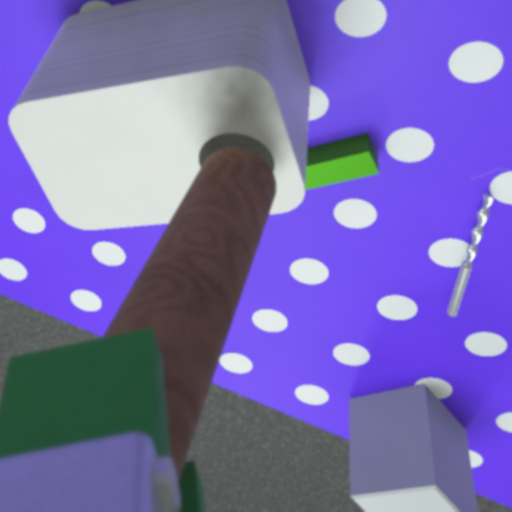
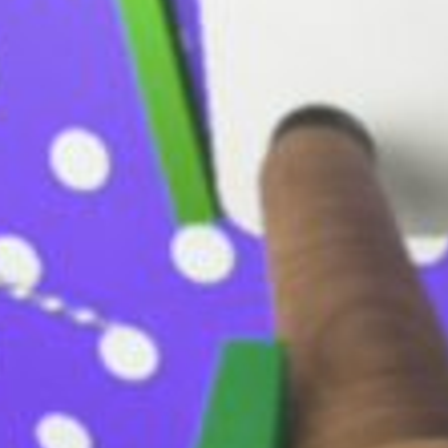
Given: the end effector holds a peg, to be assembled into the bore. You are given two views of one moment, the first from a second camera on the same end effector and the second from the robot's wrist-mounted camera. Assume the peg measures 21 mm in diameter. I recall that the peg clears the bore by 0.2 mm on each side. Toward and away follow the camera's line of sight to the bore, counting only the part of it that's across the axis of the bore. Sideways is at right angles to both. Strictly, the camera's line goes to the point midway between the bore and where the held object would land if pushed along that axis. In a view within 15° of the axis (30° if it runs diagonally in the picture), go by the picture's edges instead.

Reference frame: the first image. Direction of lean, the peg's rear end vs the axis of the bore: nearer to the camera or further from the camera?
Nearer

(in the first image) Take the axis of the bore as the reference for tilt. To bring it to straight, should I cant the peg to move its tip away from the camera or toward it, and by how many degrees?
Tip toward the camera, 15°

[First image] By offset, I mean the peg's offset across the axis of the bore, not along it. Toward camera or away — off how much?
1.2 mm toward the camera.

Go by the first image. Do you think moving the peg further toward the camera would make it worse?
Yes

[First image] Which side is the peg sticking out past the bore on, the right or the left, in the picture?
right

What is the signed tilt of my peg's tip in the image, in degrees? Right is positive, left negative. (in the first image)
7°

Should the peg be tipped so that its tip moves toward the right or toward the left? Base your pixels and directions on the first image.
Its tip should move toward the left.

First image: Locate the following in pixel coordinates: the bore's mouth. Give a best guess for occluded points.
(236,162)

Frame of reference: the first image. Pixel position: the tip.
(237,183)

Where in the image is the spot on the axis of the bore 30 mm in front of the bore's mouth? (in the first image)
(222,242)

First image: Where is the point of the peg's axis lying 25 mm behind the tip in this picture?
(216,229)

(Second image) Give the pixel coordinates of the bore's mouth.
(321,157)

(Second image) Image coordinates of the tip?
(315,182)

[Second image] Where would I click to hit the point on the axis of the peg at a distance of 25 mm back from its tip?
(328,229)

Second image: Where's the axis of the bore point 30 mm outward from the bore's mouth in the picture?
(284,214)

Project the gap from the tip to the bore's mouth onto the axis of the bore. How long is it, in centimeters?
0.93 cm

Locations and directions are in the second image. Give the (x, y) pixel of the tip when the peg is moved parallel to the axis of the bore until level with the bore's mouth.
(325,165)

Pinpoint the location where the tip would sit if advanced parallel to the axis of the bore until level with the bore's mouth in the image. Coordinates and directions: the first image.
(241,160)

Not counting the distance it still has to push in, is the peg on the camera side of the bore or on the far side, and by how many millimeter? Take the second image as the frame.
On the far side, 1.0 mm.

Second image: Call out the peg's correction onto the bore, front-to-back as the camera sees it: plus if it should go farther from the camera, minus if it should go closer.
-1.0 mm

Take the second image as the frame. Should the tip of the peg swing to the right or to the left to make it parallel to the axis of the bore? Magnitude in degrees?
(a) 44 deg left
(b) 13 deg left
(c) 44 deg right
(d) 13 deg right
d

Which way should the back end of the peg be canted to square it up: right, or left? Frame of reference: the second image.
It should be canted left.
